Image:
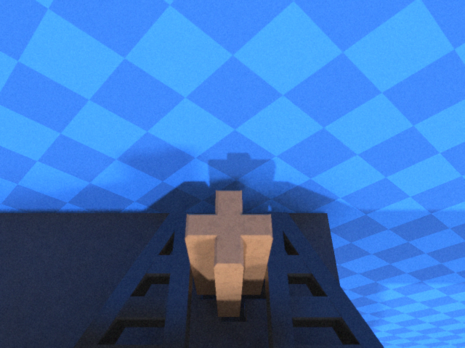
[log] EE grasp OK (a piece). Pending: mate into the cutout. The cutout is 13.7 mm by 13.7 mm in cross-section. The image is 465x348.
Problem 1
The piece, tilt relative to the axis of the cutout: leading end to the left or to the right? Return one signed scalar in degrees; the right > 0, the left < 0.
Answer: 0

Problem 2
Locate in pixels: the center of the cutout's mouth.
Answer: (233, 286)

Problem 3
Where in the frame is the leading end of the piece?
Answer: (228, 285)

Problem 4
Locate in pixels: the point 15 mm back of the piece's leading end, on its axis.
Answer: (228, 256)

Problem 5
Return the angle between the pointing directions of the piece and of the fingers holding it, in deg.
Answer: 90

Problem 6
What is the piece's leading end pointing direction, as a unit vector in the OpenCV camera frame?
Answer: [0.00, 0.59, 0.81]

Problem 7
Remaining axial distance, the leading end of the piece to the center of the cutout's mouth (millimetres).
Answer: 1 mm

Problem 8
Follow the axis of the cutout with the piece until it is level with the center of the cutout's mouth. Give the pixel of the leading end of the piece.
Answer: (228, 287)

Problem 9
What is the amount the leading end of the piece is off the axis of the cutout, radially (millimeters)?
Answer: 1

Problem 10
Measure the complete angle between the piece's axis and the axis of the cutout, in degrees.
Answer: 1
